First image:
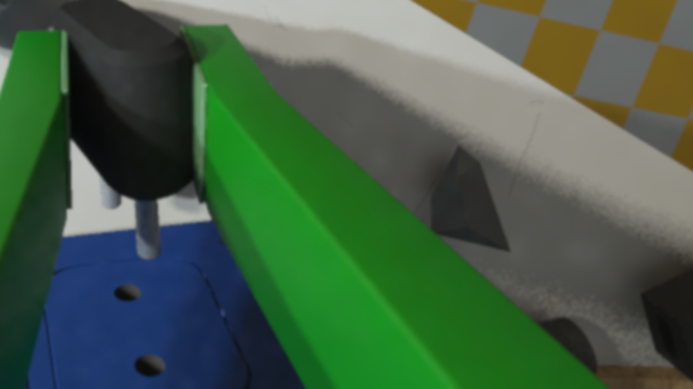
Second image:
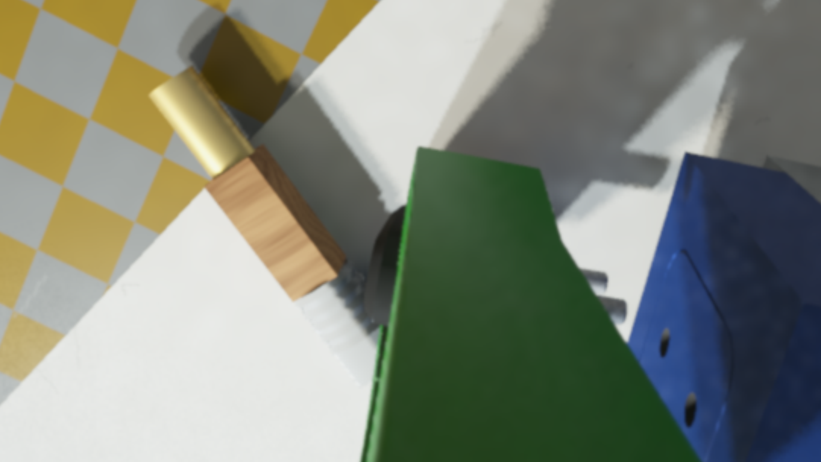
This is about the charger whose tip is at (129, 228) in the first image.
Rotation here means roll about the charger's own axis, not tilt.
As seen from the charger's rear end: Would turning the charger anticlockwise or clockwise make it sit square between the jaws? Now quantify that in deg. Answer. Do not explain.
18 degrees clockwise

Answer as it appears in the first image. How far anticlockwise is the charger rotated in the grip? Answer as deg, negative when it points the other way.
18
